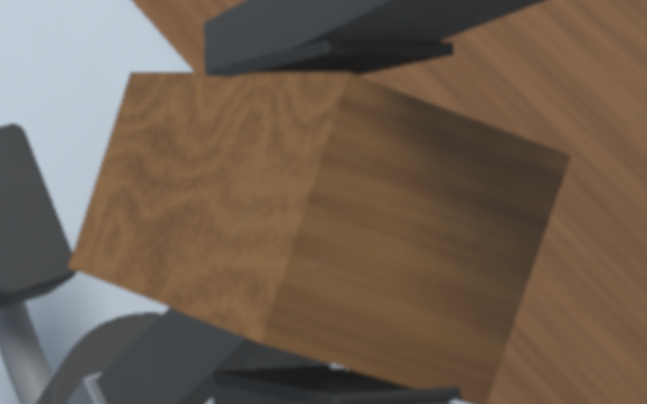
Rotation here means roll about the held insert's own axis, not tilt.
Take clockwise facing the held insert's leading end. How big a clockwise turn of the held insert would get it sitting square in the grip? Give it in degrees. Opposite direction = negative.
17.4
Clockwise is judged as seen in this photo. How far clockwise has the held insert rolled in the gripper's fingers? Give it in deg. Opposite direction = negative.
17.4
